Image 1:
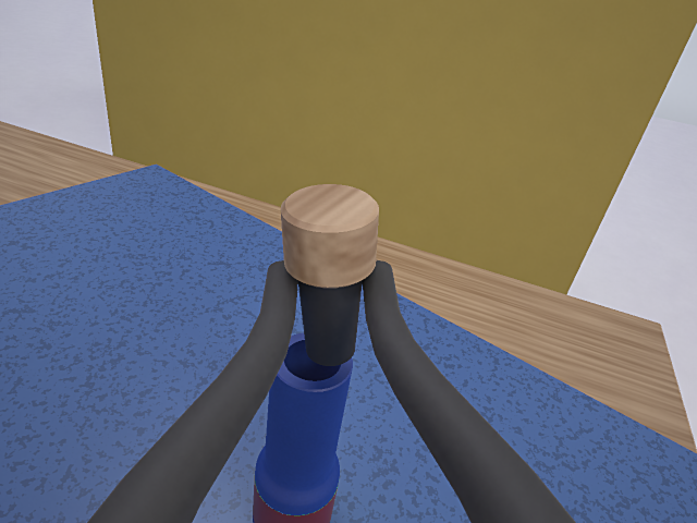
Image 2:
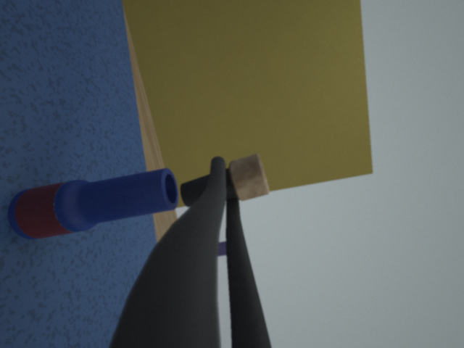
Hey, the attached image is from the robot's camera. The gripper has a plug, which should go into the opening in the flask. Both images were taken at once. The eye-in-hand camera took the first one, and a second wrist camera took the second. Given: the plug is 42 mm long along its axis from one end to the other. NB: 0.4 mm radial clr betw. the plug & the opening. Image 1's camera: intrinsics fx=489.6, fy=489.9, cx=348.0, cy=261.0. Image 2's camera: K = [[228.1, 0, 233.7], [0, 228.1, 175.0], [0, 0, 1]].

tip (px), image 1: (330, 348)
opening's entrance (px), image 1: (312, 359)
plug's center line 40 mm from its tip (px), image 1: (330, 211)
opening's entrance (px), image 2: (171, 188)
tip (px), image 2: (185, 195)
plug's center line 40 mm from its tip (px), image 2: (260, 174)
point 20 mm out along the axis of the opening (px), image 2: (208, 181)
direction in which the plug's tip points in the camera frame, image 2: [-0.95, 0.27, 0.14]
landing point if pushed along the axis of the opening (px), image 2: (173, 197)
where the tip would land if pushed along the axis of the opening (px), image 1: (327, 366)
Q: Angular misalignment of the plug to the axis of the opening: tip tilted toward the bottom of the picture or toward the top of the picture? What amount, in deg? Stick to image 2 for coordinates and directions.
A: down, 5°
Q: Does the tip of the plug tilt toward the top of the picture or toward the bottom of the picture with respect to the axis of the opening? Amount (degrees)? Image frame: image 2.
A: down, 5°
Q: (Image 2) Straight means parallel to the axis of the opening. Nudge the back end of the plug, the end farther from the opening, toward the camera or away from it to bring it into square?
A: Away from it
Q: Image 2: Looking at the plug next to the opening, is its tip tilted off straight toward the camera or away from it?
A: Its tip is tilted off away from the camera.
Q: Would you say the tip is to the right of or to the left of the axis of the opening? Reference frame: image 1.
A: right
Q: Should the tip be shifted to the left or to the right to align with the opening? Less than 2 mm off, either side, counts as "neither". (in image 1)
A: left
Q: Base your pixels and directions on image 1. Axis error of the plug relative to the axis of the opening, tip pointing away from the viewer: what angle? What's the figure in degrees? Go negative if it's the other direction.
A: 1
